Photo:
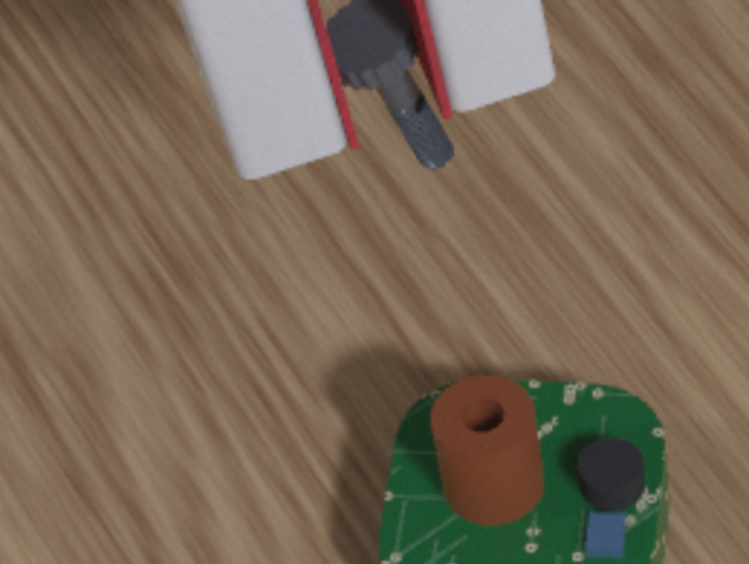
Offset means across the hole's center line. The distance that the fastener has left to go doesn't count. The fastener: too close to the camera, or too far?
Too far
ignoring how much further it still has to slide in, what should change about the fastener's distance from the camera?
make it closer
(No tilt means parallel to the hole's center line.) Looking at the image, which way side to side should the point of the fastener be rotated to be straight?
Left
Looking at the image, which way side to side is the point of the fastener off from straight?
Right
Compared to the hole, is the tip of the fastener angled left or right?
Right.
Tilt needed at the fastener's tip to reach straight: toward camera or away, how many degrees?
Toward, 5°
